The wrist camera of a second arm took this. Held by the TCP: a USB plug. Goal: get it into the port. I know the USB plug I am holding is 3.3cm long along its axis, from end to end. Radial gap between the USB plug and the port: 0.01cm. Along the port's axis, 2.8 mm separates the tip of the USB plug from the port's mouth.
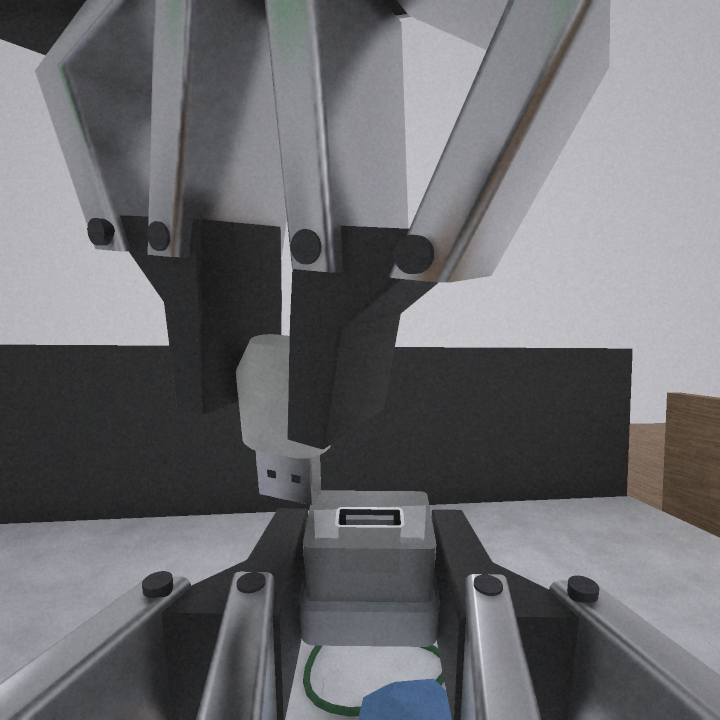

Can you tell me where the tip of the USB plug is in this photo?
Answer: (290, 493)

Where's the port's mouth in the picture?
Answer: (369, 517)

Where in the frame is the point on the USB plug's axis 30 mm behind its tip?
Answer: (281, 355)

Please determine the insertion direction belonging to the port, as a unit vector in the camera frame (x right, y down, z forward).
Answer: [0.00, 0.93, 0.36]

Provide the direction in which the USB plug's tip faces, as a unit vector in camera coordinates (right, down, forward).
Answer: [-0.01, 0.93, 0.36]

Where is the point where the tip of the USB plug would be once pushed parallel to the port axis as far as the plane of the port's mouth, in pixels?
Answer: (291, 505)

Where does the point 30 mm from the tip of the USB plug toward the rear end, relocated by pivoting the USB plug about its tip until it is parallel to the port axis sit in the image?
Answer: (280, 355)

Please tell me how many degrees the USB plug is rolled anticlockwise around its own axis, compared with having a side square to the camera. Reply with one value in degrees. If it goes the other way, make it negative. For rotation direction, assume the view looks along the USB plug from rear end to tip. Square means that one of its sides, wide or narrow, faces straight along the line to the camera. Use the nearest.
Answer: -28.6

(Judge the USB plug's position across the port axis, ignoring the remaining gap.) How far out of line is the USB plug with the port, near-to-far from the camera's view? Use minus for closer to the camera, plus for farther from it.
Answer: +5 mm

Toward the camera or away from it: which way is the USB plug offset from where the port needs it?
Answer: Away

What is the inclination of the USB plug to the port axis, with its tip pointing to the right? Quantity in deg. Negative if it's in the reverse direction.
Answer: -0.4

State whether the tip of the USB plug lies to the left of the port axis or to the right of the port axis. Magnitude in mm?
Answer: left, 16 mm

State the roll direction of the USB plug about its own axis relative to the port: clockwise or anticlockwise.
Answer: clockwise

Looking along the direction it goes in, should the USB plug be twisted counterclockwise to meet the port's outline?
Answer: Yes.

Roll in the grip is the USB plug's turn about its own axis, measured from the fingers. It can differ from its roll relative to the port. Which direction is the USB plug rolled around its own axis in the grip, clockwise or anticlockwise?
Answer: anticlockwise
